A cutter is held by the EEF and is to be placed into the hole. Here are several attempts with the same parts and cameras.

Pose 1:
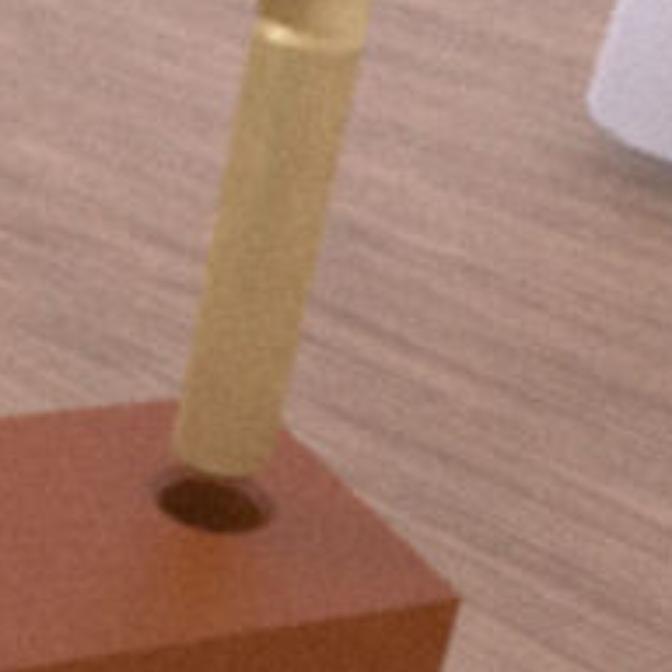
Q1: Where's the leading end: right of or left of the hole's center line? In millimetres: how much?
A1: 0 mm
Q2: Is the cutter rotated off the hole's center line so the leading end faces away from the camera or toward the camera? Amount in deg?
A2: 0.0°
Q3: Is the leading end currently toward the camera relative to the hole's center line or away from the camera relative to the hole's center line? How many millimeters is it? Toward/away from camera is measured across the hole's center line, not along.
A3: 0 mm
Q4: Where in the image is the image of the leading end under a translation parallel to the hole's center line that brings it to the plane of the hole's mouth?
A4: (212, 498)
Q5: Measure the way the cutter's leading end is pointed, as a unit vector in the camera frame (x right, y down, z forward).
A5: [-0.12, 0.90, 0.42]

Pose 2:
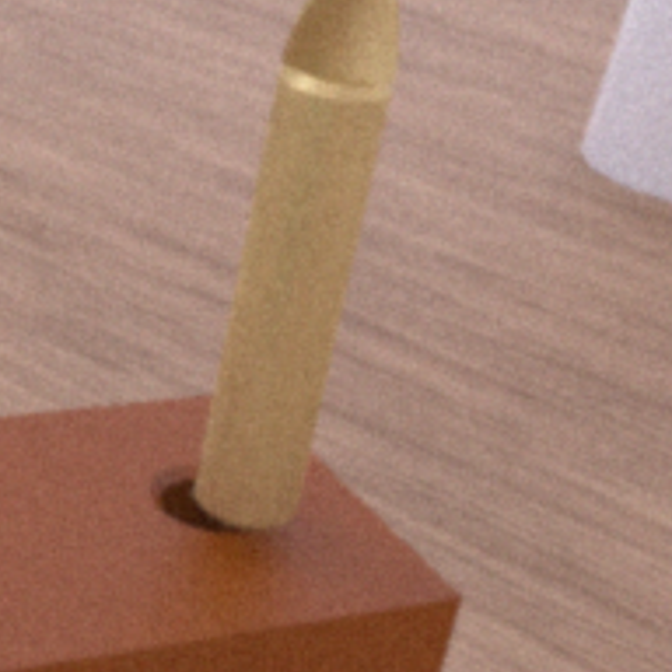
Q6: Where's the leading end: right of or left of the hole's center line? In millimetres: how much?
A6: right, 3 mm
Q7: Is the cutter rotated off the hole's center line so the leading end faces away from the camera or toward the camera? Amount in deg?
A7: 0.0°
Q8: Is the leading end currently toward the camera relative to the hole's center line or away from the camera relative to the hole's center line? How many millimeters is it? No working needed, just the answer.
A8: toward, 4 mm
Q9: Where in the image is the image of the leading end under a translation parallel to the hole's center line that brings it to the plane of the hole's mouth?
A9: (240, 523)
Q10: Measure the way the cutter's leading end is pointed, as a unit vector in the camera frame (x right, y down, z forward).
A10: [-0.12, 0.90, 0.42]

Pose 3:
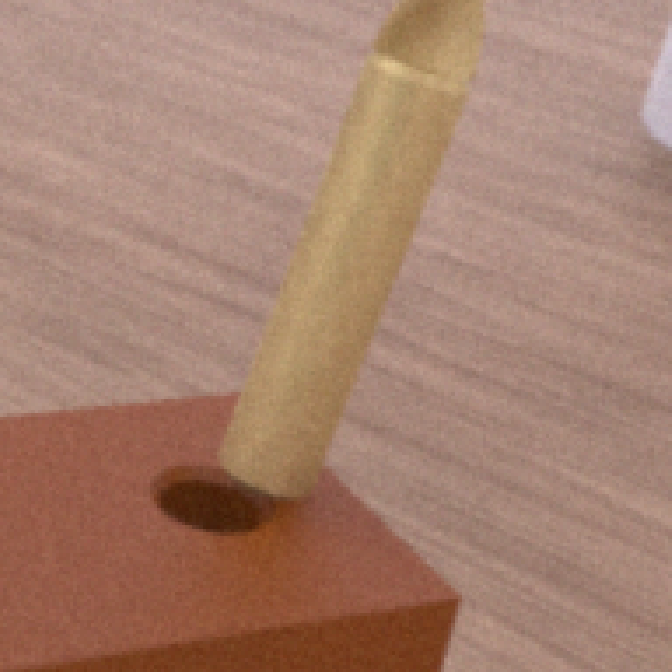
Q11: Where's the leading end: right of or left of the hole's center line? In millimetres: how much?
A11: right, 5 mm
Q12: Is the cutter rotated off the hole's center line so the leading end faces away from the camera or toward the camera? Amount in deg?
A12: toward, 6.2°
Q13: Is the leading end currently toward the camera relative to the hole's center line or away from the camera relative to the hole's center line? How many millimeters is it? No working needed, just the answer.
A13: away, 5 mm
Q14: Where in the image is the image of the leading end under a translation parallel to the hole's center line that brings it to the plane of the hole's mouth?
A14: (261, 486)
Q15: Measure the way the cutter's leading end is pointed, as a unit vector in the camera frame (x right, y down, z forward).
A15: [-0.27, 0.90, 0.34]

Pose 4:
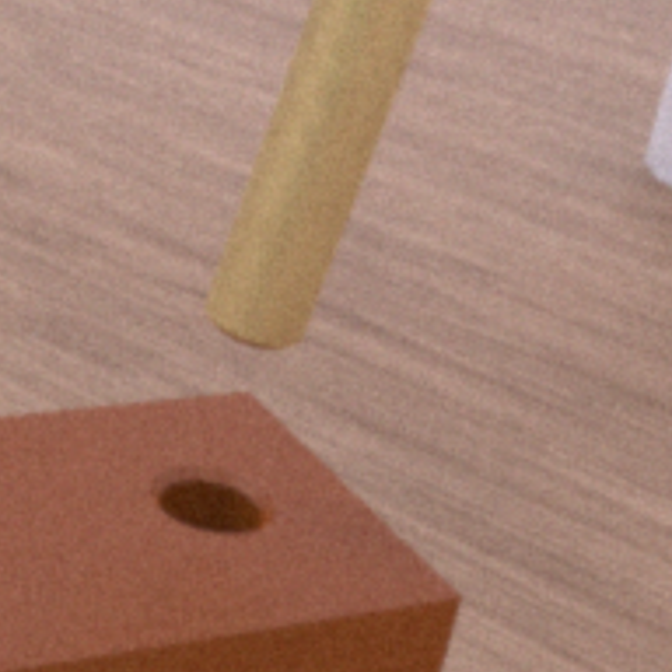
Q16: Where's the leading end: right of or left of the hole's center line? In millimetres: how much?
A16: 0 mm
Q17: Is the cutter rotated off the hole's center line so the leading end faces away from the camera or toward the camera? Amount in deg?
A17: toward, 2.9°
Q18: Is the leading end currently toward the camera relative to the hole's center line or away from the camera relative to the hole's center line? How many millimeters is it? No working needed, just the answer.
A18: away, 3 mm
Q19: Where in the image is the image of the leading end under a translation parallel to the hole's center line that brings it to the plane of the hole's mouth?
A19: (218, 485)
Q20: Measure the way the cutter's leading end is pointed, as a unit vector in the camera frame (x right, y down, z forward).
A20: [-0.26, 0.88, 0.39]

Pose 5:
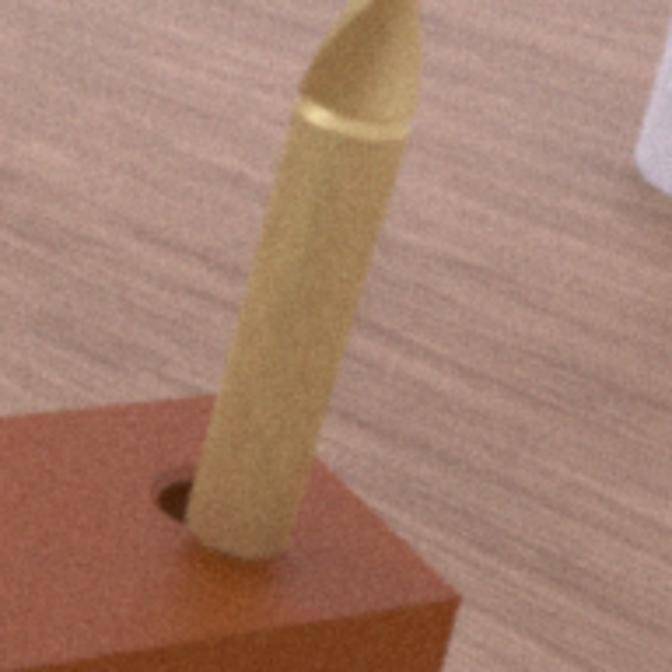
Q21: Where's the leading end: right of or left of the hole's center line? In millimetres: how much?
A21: right, 3 mm
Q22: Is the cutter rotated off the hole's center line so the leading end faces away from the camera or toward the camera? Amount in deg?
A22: away, 1.8°
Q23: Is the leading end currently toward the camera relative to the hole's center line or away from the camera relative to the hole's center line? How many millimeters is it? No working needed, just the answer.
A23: toward, 8 mm
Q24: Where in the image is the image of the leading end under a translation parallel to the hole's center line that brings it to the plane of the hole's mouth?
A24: (233, 541)
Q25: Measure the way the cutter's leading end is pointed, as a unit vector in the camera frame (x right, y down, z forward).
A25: [-0.16, 0.88, 0.45]
